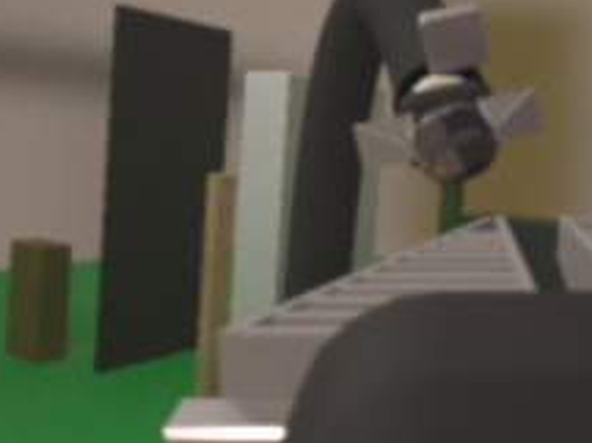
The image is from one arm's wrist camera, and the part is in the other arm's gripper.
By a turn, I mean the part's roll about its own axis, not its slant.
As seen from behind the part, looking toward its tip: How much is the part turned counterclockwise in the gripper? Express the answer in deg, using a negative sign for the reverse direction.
-13.8
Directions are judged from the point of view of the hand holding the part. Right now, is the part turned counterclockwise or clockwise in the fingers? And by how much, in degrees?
Clockwise, 13.8°
